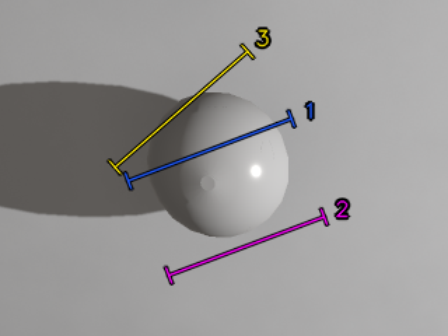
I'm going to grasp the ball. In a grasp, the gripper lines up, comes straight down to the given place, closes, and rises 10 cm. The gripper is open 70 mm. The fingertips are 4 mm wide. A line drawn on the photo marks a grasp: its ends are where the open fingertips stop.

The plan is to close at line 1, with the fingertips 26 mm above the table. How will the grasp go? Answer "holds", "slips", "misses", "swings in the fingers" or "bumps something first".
holds
